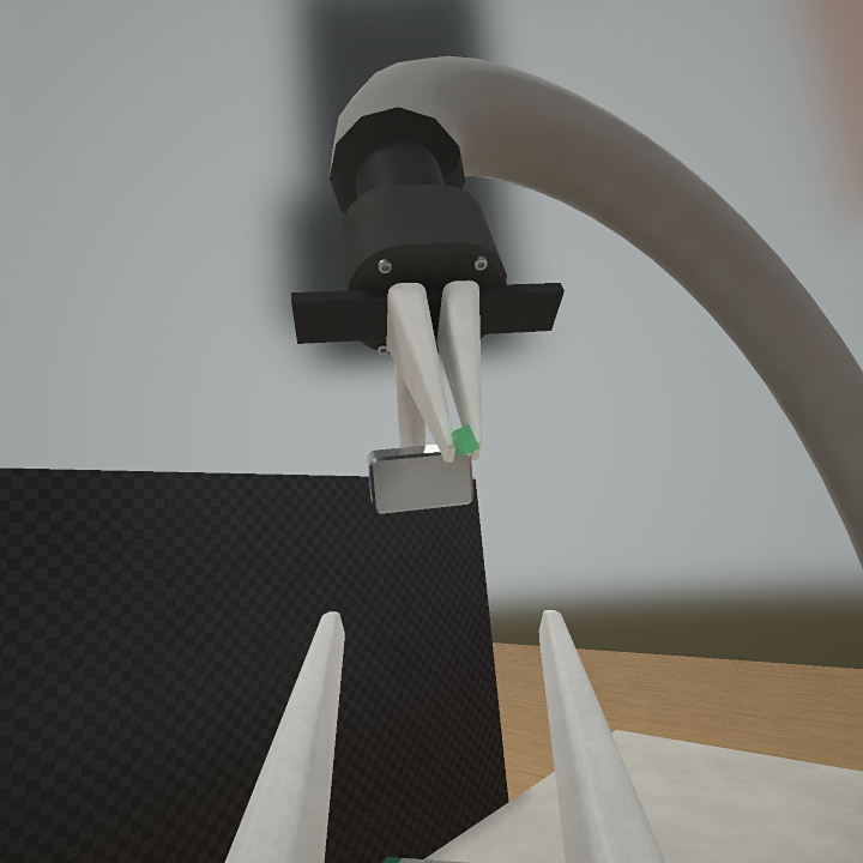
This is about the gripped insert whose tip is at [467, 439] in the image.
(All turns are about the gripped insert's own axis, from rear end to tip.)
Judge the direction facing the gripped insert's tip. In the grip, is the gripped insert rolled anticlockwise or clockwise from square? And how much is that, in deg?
Anticlockwise, 20°
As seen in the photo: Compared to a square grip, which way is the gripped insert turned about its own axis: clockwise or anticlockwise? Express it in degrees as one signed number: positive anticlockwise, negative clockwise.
20
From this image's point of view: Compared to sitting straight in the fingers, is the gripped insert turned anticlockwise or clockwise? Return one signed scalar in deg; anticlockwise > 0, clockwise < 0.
20
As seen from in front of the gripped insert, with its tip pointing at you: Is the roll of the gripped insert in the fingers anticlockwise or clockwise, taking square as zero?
Anticlockwise
